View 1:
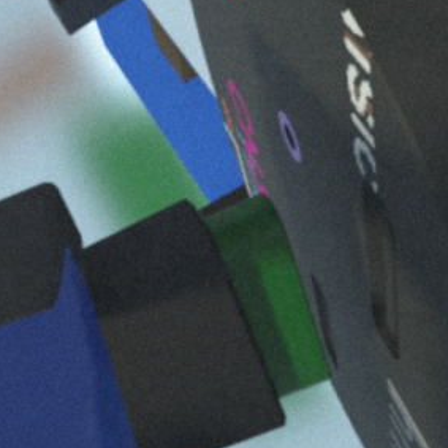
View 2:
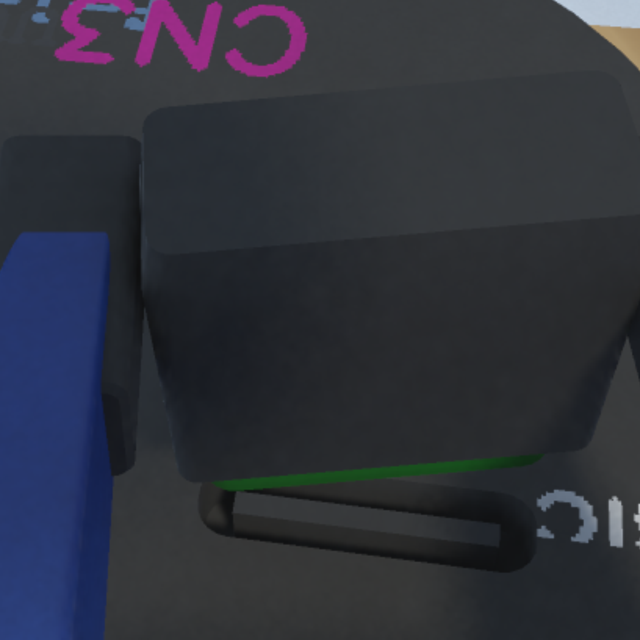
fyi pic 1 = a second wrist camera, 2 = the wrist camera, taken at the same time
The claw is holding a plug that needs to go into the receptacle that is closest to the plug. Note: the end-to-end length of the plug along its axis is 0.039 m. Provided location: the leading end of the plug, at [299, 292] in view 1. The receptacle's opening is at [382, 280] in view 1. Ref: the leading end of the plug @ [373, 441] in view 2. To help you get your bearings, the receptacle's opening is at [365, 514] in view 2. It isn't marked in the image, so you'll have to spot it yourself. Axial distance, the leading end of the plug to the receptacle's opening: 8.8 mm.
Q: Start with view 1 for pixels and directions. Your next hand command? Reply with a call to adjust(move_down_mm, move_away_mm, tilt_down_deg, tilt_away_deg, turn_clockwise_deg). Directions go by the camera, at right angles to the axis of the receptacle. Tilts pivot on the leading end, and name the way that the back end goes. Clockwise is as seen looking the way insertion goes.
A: adjust(2.3, -1.4, -2, 1, 13)

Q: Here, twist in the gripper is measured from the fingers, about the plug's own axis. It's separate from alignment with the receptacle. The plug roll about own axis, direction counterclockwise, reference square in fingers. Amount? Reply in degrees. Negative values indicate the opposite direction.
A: 4
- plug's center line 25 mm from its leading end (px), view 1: [119, 370]
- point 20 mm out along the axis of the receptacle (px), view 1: [220, 343]
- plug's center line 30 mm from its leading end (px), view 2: [386, 238]
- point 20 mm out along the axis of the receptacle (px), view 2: [374, 400]
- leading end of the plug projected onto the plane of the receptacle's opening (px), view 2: [369, 488]
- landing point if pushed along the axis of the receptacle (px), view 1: [371, 264]
